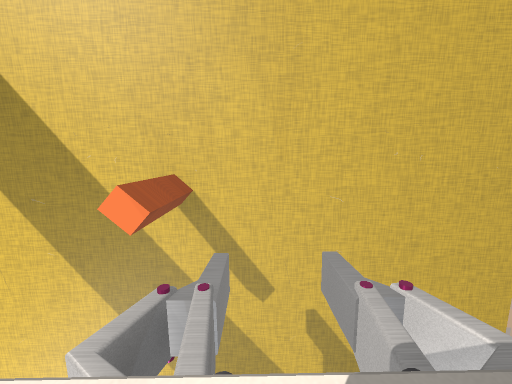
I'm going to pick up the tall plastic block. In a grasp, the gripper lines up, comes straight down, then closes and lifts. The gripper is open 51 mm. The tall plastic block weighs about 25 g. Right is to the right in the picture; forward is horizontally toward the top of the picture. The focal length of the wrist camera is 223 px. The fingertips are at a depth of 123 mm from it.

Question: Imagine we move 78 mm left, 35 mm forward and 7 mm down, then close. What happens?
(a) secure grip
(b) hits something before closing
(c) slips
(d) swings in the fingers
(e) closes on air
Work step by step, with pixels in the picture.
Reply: Open fingertips: (89, 208) and (181, 207)
Their height above the table: 70 mm
Way in: clear.
The fingers overlap it by 11 mm from their tips.
Width at the pads: 26 mm
Once gripped, the pads press on it head-on.
Weight: about 25 g
Center of mass: (157, 197), 0 mm horizontally from the middle of where it's gripped
The pads can hold that.
Answer: a

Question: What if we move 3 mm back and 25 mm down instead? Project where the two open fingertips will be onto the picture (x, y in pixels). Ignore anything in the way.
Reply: (233, 257) and (310, 256)

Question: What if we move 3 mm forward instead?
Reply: (229, 268) and (321, 266)
